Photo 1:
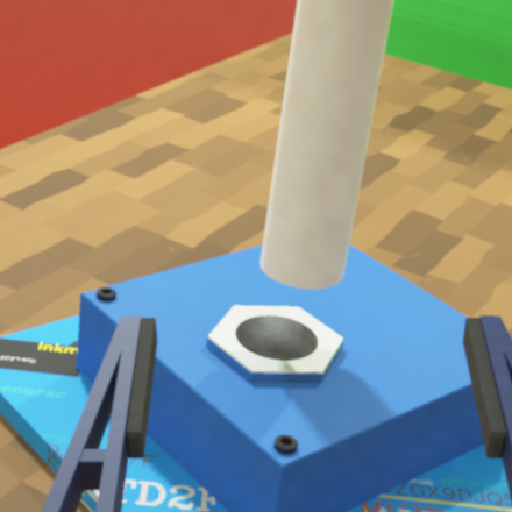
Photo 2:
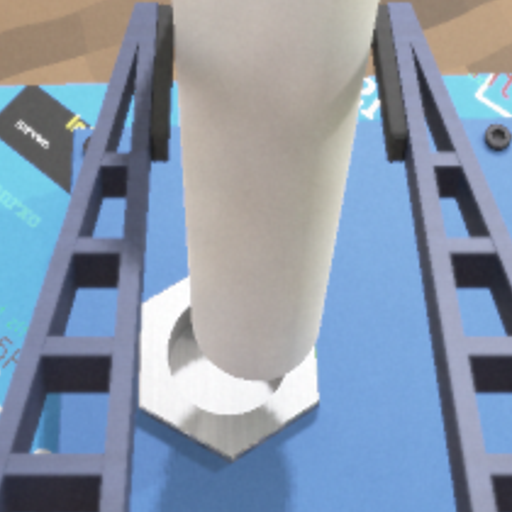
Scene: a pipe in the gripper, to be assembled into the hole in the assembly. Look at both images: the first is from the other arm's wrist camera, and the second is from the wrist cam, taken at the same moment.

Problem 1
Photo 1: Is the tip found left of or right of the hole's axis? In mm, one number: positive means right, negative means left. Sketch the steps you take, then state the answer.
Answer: Tip at [302, 268], hole at [276, 337]
Gap along the axis ≈ 21.7 mm
Pushed straight in, it lands at [291, 333]
Its miss has a component of 13.9 px right
Scale that way ≈ 3.49 px/mm
Offset = 13.9 / 3.49 = 4.0 mm
Final answer: 4.0

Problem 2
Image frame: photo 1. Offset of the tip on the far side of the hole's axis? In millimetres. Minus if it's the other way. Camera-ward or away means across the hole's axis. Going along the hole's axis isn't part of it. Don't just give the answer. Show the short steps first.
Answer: Photo 1: tip at [302, 268], hole at [276, 337]
Photo 2: tip at [255, 315], hole at [228, 351]
Let g be the gap along the axis, d the offset away from photo 1's camera, and s the offset to the right in photo 1
s ≈ 4.0 mm
In photo 1 it looks 20.1 mm out along the axis: 0.85 g + 0.52 d = 20.1
In photo 2 it looks 5.0 mm across the axis (right is positive): 0.68 d + 0.73 s = 5.0
Solving: g = 21.8 mm, d = 3.1 mm
Final answer: 3.1

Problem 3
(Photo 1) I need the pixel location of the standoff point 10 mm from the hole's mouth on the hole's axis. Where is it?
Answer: [281, 307]

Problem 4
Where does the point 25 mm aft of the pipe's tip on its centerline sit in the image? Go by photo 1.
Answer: [315, 186]

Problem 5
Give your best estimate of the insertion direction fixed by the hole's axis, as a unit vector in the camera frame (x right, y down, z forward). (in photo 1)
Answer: [-0.13, 0.88, 0.45]

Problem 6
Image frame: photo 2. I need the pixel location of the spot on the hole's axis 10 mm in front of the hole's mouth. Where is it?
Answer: [228, 334]

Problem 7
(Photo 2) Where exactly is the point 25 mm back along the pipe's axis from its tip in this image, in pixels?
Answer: [259, 263]

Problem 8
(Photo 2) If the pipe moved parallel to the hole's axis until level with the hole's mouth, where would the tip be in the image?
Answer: [253, 353]
